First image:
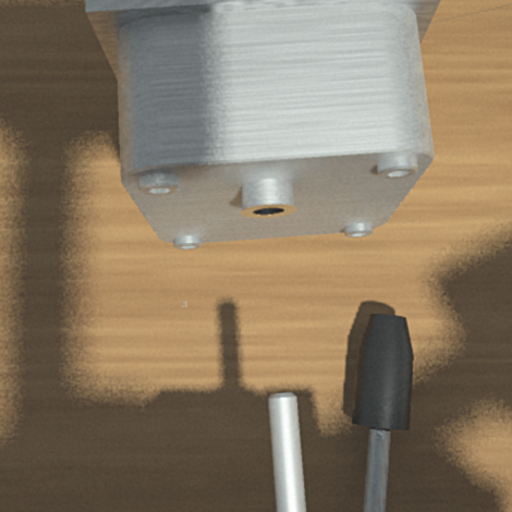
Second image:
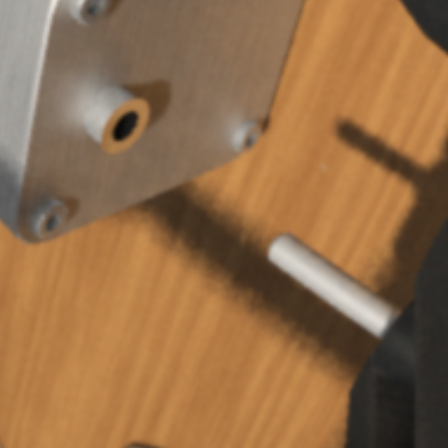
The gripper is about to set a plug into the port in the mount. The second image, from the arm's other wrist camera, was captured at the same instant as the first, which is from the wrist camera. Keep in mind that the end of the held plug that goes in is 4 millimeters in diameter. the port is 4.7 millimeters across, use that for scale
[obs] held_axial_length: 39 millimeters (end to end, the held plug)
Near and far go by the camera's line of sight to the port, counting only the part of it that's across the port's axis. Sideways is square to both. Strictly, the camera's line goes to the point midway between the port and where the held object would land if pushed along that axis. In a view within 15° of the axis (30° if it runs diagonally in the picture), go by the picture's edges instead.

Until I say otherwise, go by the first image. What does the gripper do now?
It's lined up and straight, so guide it straight in.

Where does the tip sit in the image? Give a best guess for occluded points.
(281, 393)

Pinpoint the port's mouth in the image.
(268, 211)

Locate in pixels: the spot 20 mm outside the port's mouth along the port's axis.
(279, 348)

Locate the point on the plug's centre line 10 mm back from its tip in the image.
(287, 468)

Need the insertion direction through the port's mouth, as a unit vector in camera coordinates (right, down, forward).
[-0.07, -0.97, 0.22]

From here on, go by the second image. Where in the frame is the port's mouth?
(125, 126)

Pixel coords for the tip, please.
(276, 243)

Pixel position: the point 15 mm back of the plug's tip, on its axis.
(379, 316)

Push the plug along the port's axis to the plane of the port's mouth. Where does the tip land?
(123, 127)

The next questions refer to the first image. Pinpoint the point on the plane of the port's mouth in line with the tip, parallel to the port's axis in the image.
(267, 210)
